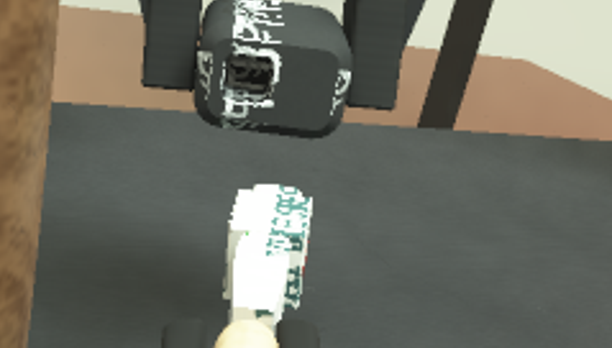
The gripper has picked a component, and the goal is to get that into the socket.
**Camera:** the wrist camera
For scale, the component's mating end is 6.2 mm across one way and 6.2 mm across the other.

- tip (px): (275, 206)
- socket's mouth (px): (247, 79)
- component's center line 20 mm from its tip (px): (261, 283)
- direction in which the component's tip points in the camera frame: [0.11, -0.50, 0.86]
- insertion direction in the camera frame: [-0.01, -0.44, 0.90]
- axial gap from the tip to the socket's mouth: 23.7 mm
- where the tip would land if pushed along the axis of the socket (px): (269, 145)
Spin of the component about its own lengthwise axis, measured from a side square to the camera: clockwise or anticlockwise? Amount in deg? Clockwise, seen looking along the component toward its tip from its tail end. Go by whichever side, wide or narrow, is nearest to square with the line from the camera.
4° anticlockwise
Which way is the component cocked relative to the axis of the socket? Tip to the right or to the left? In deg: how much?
7° right
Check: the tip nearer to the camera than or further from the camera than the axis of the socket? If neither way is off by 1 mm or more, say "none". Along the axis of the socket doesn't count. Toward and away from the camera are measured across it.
further
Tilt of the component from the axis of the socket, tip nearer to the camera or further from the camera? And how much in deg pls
3° nearer
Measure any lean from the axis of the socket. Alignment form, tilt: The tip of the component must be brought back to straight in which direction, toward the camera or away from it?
The tip must be brought back 3° away from the camera.
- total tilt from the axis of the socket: 8°
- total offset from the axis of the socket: 10.6 mm
